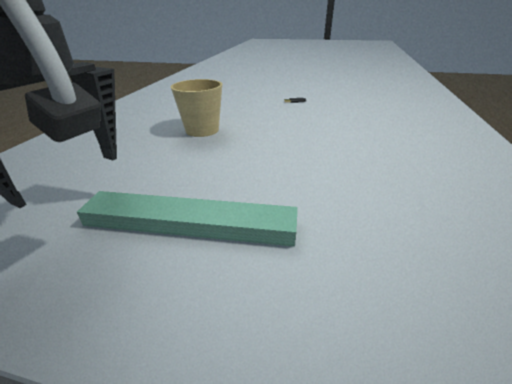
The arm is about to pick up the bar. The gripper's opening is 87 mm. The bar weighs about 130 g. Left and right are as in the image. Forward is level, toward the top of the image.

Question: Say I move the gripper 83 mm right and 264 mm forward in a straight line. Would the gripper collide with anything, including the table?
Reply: Yes
